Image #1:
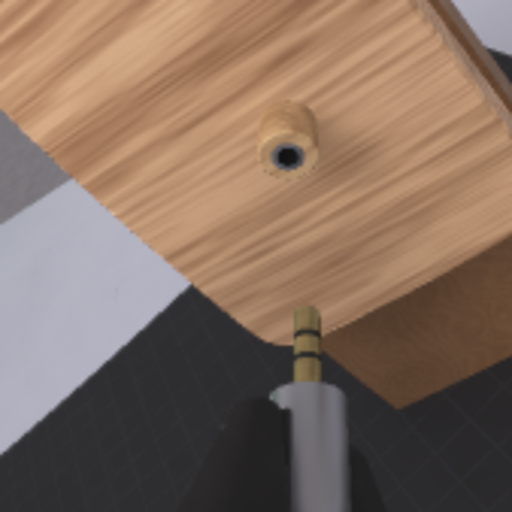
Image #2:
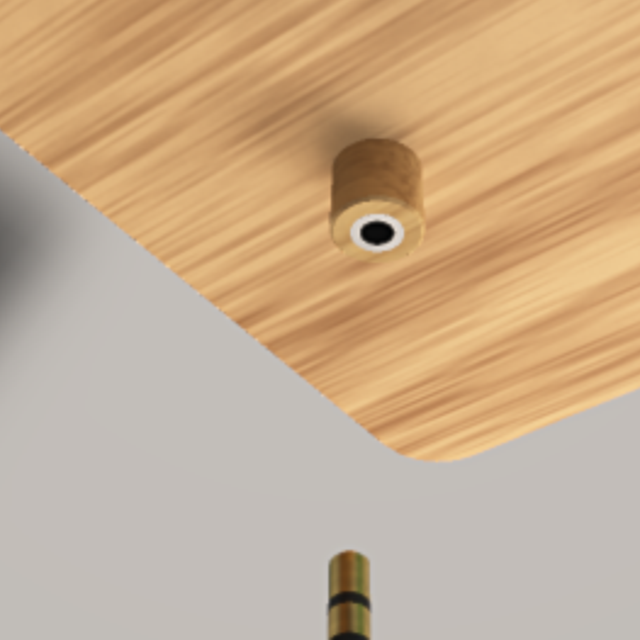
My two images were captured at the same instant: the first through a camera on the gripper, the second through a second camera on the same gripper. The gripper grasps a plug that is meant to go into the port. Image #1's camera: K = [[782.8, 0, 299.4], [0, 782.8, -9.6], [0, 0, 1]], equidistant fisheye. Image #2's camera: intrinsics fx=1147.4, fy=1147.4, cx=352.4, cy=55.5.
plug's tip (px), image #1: (306, 310)
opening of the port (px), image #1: (287, 156)
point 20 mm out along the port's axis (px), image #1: (288, 235)
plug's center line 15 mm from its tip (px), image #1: (307, 407)
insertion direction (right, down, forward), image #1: [-0.02, -0.41, 0.91]
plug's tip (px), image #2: (349, 559)
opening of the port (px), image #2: (377, 232)
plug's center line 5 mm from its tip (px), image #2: (349, 613)
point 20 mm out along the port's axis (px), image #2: (377, 383)
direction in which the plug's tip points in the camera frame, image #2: [0.00, -0.51, 0.86]
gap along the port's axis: 37 mm
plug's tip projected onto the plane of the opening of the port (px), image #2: (356, 242)
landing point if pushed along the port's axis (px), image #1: (301, 149)
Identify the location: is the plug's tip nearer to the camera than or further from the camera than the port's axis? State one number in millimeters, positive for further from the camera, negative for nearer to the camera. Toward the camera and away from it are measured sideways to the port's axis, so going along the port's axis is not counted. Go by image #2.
2
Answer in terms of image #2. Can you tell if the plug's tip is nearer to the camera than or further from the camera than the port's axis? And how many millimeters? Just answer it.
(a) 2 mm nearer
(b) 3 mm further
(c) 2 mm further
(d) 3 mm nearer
c
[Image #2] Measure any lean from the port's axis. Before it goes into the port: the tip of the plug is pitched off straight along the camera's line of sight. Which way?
Away from the lens
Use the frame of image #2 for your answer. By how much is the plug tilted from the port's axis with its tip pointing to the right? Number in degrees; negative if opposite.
-1.0
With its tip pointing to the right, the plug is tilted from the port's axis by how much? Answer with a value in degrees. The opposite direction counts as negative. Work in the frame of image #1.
1.1
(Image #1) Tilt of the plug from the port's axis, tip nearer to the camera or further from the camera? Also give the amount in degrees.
nearer, 6.4 degrees
